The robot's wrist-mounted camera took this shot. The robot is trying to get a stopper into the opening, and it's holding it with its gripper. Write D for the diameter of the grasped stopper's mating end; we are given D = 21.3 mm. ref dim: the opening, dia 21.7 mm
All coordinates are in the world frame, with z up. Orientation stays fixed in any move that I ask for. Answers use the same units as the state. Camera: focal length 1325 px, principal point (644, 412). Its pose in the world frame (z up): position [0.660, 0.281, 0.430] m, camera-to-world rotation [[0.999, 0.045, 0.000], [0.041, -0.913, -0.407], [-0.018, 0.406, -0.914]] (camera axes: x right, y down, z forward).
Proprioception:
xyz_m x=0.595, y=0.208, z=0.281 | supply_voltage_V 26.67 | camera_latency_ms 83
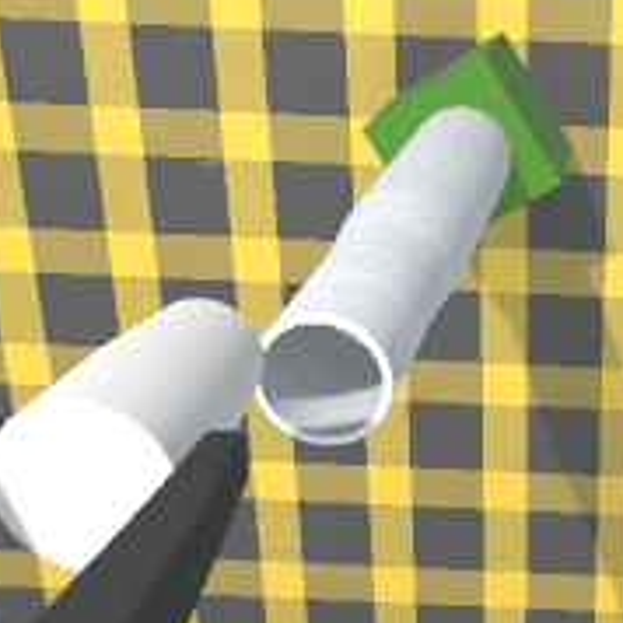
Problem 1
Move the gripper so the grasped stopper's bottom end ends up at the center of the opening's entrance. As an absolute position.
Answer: x=0.604, y=0.191, z=0.251
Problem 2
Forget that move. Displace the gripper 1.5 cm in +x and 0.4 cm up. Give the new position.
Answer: x=0.610, y=0.208, z=0.285
